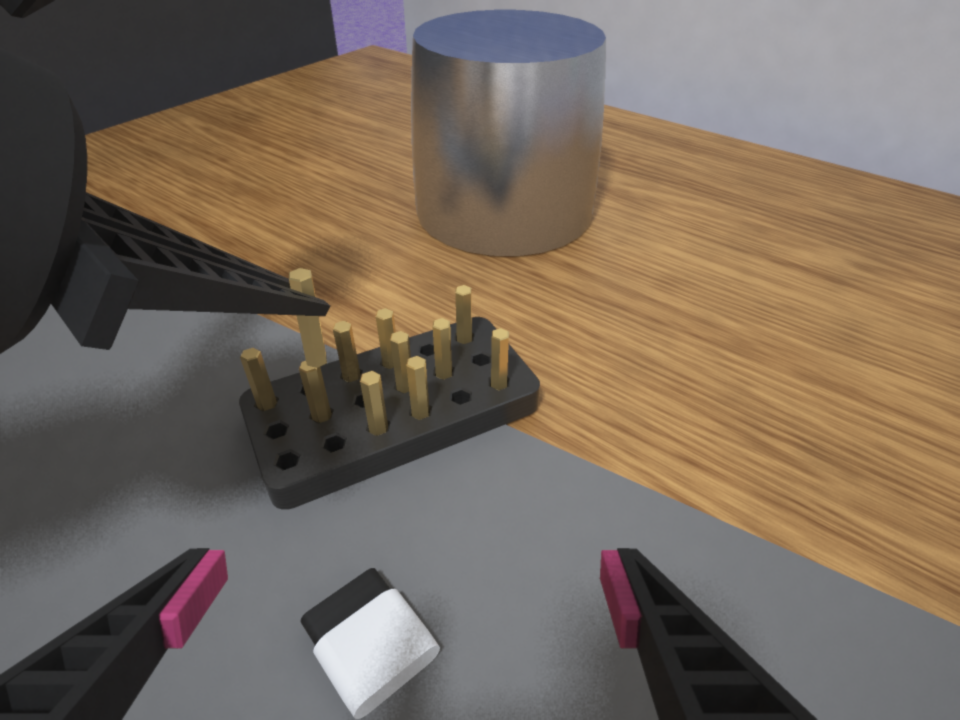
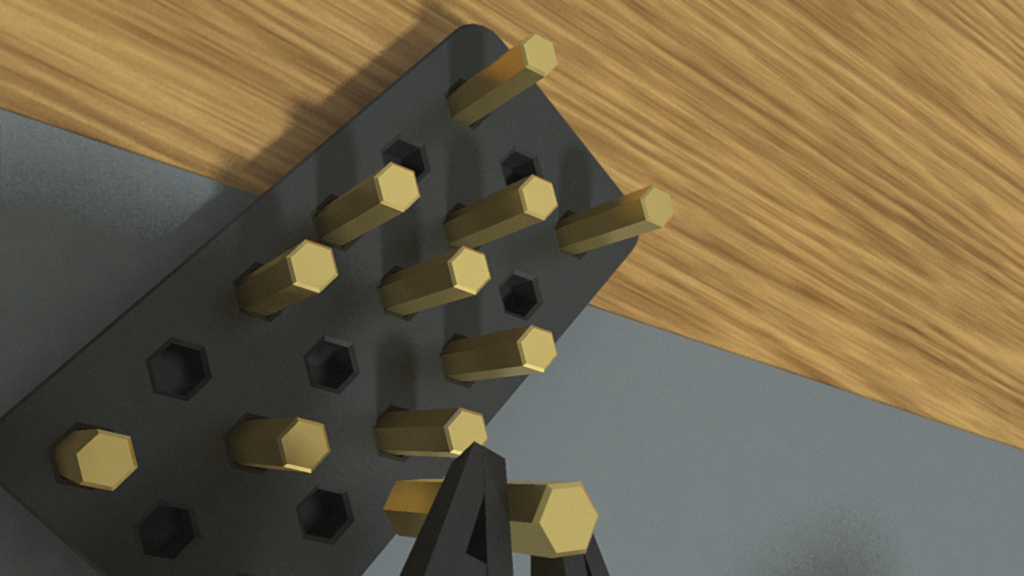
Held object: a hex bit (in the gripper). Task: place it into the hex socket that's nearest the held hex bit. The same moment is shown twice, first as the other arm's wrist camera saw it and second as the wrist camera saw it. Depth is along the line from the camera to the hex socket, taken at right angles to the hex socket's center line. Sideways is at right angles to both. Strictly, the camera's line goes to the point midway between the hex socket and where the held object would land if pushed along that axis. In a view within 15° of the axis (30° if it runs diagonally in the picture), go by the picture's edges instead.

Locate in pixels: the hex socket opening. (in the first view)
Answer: [333, 442]

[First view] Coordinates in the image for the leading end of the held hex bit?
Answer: [316, 361]

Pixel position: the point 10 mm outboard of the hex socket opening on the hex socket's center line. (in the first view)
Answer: [329, 425]

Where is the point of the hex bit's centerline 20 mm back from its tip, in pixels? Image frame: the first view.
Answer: [308, 317]

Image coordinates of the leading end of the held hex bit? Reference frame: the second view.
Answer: [409, 506]

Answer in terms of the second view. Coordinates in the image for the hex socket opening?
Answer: [325, 514]

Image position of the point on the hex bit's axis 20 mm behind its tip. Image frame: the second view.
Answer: [481, 512]

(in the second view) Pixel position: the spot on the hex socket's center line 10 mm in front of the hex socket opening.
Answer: [345, 518]

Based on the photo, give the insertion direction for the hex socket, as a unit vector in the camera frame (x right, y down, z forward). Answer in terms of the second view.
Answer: [-0.50, 0.14, 0.86]

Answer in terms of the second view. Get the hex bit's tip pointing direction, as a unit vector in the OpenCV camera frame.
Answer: [-0.51, 0.17, 0.84]

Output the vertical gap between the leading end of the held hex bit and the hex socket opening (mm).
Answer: 40

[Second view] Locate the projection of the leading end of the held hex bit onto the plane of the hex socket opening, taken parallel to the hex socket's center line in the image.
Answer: [316, 491]

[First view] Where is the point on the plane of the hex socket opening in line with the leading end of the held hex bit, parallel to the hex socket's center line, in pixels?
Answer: [334, 434]

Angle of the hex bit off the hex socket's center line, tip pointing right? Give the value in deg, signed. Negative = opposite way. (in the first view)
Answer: -2

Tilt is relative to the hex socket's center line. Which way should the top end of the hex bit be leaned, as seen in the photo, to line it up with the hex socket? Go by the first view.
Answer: Left

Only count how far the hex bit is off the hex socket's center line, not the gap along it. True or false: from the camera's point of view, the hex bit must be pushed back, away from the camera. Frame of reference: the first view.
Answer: False

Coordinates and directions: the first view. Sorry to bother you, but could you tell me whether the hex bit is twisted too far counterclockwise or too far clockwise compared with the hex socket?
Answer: Counterclockwise

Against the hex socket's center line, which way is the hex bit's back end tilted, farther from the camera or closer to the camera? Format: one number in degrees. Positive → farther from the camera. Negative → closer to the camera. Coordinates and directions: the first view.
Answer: +1

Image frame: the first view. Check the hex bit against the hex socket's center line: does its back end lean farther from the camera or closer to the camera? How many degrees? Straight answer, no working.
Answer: 1 degree farther

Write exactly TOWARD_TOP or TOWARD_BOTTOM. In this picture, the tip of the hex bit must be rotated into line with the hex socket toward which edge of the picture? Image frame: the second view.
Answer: TOWARD_TOP

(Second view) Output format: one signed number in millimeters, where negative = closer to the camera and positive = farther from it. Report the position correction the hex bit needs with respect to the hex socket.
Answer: 3
